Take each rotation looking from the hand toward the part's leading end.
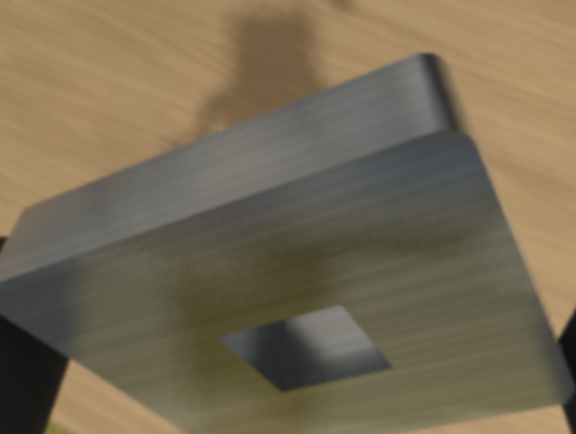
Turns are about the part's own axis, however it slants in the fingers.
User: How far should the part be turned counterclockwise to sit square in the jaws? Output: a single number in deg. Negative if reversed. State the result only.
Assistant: -27
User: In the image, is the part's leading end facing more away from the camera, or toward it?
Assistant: away
